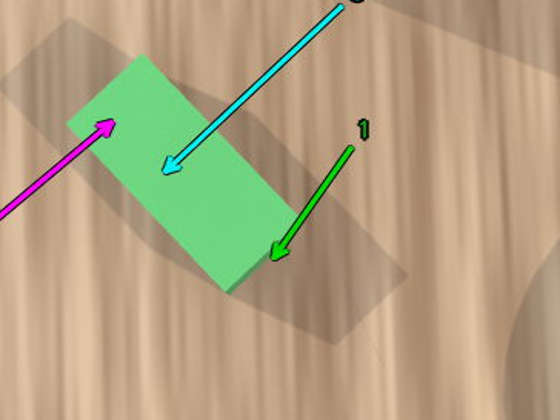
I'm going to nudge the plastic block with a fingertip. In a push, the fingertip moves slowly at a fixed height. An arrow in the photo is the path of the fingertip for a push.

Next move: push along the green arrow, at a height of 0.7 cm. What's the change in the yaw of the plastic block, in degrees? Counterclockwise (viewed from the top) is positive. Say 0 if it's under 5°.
-29

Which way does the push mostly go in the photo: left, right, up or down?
down

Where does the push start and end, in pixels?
From (351, 148) to (274, 257)
